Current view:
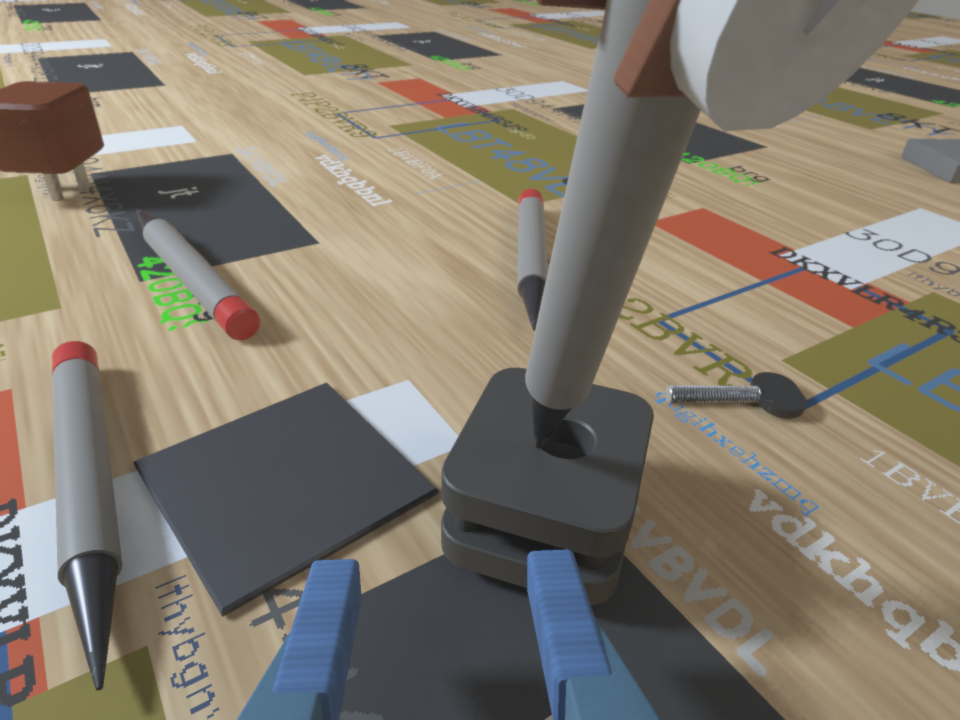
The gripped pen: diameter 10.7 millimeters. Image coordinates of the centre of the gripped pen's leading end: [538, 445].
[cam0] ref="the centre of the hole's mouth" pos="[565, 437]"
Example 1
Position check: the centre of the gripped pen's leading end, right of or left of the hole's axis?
left

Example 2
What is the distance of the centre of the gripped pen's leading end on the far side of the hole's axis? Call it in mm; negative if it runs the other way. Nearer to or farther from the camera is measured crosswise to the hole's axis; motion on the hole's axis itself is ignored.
-4.1

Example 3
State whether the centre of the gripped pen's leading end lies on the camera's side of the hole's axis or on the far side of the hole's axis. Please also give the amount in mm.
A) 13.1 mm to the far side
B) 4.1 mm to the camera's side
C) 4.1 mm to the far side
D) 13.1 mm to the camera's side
B

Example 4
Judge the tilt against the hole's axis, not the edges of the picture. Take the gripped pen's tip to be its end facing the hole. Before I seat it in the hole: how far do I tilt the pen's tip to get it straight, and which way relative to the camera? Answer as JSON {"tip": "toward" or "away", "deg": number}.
{"tip": "toward", "deg": 22}

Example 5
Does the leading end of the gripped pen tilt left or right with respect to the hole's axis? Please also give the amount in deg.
left, 5 degrees
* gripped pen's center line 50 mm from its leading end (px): [586, 287]
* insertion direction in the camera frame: [-0.04, 0.82, 0.58]

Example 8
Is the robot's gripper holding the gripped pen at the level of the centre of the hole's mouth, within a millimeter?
yes
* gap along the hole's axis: 0.3 mm
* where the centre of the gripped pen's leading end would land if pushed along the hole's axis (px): [538, 447]
